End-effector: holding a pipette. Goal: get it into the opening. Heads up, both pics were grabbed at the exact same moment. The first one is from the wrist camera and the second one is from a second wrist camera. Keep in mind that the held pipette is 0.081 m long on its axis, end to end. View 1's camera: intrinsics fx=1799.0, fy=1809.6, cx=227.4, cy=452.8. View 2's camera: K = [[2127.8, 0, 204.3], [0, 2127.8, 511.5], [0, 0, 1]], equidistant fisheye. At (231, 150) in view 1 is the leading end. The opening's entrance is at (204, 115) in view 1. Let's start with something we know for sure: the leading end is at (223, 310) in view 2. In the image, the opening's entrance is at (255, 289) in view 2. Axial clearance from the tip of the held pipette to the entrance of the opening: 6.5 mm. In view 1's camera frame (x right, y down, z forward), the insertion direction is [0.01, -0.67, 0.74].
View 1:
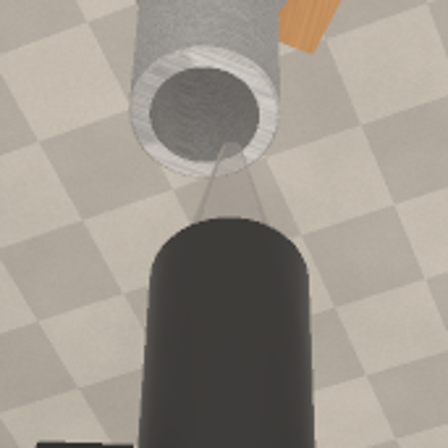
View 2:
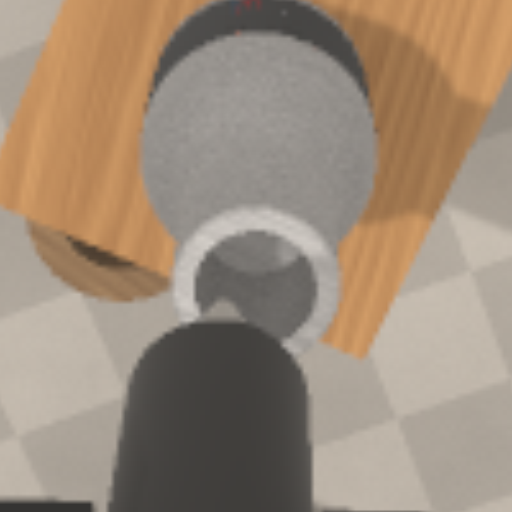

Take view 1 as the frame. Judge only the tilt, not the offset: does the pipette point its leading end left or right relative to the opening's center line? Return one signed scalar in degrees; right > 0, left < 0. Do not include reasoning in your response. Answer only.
0
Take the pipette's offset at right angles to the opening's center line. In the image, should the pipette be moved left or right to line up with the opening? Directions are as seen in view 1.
Left
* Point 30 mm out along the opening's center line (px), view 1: (198, 285)
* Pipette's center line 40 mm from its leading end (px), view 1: (227, 400)
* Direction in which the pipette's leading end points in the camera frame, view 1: [0.01, -0.67, 0.74]
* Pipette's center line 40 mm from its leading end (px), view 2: (212, 491)
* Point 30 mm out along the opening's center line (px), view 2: (253, 409)
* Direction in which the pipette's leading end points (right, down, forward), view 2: [0.03, -0.43, 0.90]
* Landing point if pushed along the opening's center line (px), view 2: (224, 287)
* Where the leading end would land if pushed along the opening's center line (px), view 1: (232, 117)
